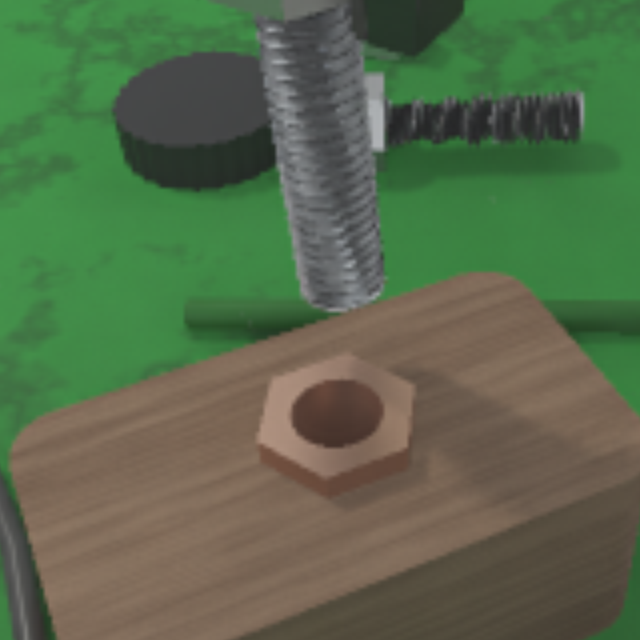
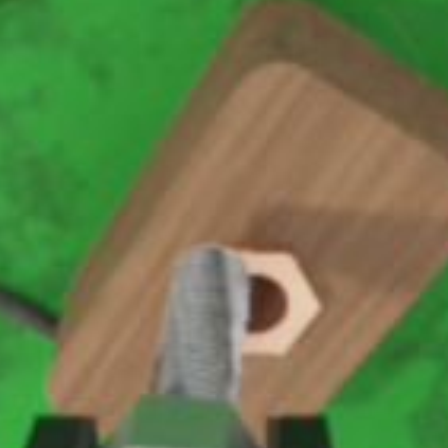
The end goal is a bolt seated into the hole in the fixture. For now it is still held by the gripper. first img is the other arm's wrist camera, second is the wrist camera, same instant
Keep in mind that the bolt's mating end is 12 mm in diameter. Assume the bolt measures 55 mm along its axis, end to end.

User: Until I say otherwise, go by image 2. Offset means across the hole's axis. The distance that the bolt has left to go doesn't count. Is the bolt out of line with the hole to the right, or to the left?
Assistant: left
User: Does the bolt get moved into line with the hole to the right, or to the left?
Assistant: right
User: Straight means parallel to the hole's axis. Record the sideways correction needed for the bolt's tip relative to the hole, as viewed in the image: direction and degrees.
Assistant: Left, 2.5°
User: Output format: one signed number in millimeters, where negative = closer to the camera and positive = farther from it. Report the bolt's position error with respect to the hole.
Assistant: -12
